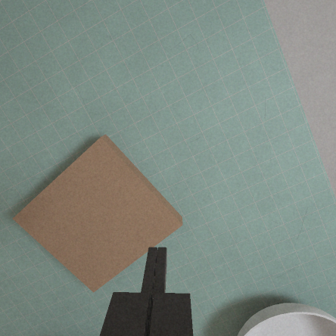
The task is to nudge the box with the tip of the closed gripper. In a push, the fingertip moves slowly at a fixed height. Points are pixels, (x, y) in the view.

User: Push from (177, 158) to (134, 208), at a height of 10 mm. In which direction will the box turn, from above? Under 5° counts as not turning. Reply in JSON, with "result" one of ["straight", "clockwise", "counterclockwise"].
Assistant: {"result": "clockwise"}
